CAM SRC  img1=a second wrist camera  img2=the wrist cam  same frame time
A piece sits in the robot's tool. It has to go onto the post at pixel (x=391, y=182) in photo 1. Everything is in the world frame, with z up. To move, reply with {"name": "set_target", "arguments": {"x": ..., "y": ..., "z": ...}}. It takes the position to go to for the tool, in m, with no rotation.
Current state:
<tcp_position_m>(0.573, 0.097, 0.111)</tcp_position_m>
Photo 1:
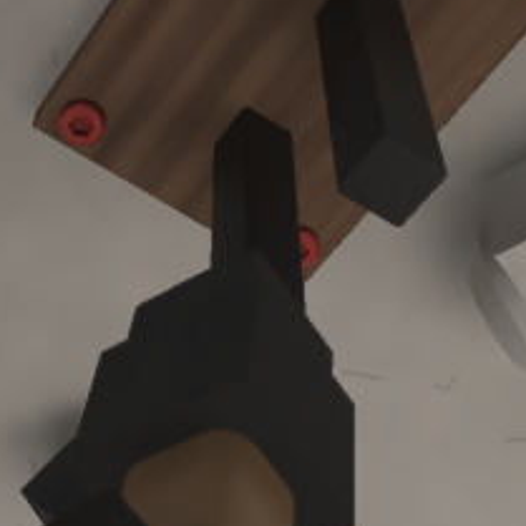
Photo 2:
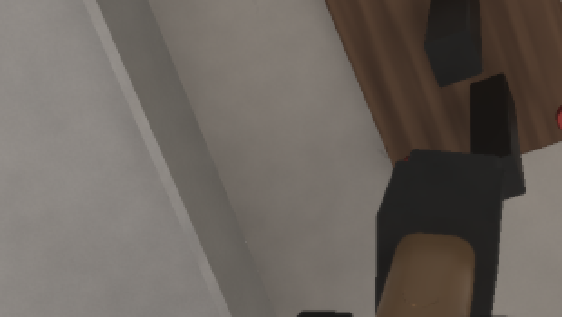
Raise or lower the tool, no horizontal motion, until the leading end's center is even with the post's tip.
{"name": "set_target", "arguments": {"x": 0.573, "y": 0.097, "z": 0.100}}
